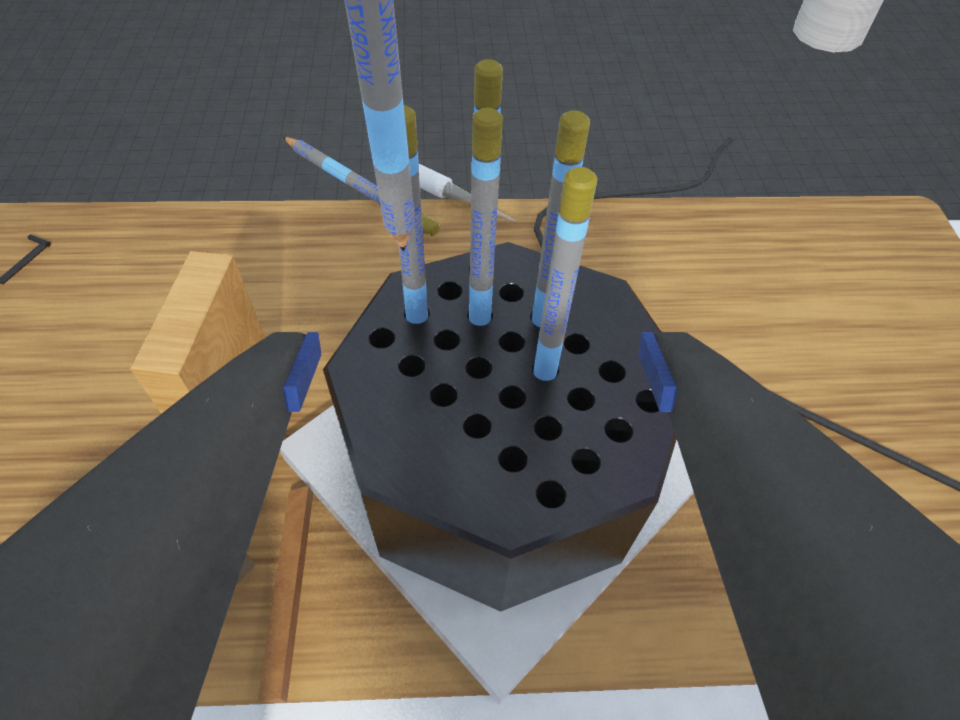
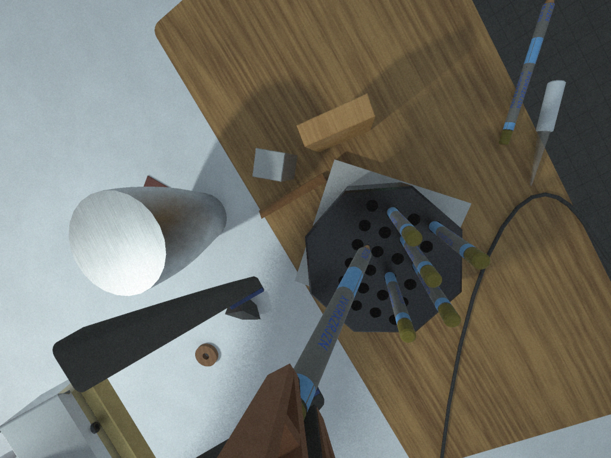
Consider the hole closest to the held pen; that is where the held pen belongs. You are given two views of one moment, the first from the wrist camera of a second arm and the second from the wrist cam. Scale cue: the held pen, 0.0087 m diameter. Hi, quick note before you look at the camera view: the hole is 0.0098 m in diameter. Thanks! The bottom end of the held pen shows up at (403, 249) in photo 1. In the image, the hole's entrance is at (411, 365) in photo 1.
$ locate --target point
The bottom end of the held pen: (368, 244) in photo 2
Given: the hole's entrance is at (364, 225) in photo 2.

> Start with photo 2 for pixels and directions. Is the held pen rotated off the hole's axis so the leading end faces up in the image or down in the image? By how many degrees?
Up, 7 degrees

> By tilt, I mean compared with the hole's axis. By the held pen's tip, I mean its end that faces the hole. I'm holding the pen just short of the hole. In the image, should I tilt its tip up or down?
Down

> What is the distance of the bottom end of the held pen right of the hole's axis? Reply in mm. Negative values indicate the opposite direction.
1

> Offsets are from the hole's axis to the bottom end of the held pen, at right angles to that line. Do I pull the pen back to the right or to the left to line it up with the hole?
left

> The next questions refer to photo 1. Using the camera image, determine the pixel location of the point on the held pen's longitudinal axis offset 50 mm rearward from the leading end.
(387, 136)

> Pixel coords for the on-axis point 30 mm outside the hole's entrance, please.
(406, 314)

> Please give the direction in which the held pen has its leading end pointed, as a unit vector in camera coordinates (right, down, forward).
[-0.04, 0.37, 0.93]

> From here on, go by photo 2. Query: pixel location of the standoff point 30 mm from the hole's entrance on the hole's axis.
(365, 233)

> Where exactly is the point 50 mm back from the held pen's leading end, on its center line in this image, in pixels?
(350, 281)

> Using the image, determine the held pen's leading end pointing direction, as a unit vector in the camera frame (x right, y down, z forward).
[0.36, -0.30, 0.89]

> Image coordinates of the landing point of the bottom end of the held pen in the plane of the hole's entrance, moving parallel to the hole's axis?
(365, 226)

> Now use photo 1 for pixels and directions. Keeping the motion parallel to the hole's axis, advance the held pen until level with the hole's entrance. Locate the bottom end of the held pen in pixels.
(414, 364)
